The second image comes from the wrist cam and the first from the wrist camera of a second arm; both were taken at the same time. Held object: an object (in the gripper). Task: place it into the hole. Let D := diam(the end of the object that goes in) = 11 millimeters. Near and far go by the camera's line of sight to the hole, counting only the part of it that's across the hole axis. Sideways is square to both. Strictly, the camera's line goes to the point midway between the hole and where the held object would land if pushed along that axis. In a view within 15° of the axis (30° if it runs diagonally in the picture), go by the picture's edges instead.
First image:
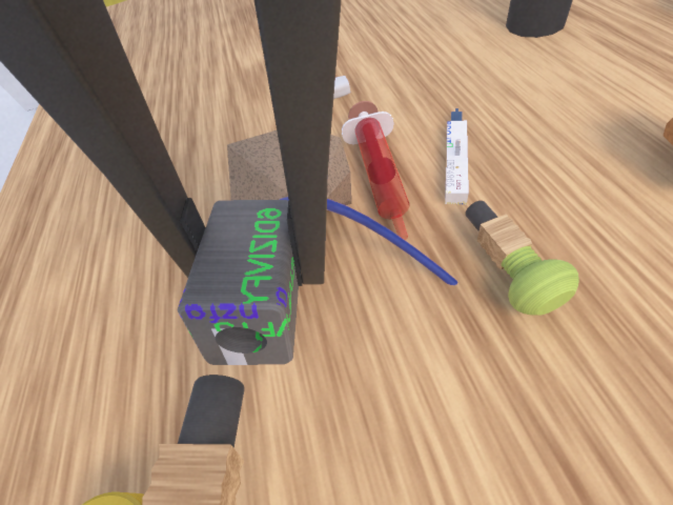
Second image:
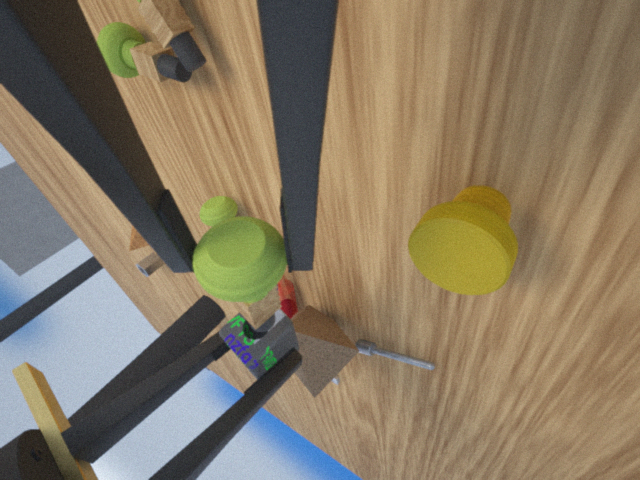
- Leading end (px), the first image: [220, 384]
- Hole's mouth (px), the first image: [241, 340]
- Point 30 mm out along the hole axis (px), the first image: [212, 491]
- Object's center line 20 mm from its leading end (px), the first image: [196, 489]
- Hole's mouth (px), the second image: [255, 326]
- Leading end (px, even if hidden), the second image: [262, 319]
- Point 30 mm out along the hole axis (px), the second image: [240, 297]
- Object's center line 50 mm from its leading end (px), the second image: [241, 256]
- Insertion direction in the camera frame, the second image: [0.03, 0.56, 0.82]
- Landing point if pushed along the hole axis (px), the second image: [266, 327]
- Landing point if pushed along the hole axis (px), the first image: [228, 347]
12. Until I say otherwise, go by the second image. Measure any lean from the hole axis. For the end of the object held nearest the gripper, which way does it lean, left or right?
right
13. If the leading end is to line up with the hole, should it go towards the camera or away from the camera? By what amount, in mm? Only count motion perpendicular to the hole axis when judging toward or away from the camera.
Away, 2.8 mm
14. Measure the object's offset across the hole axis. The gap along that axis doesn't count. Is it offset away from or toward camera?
Toward
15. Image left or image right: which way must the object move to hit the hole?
Image left
